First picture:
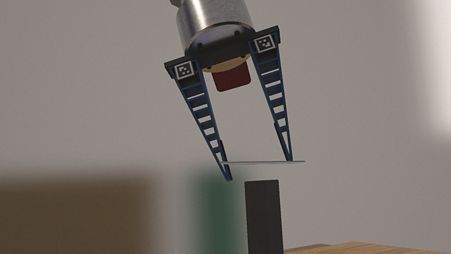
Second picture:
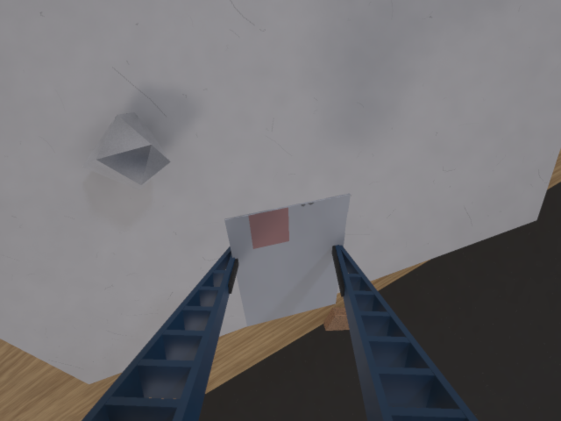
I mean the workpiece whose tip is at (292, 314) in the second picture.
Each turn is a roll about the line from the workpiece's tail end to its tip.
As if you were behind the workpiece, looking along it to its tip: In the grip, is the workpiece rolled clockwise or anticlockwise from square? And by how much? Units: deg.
anticlockwise, 16 degrees
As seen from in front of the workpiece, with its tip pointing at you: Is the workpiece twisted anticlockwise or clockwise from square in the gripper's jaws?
clockwise
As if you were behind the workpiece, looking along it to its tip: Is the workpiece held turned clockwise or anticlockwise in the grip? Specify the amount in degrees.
anticlockwise, 16 degrees
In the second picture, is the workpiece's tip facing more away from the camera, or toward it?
away
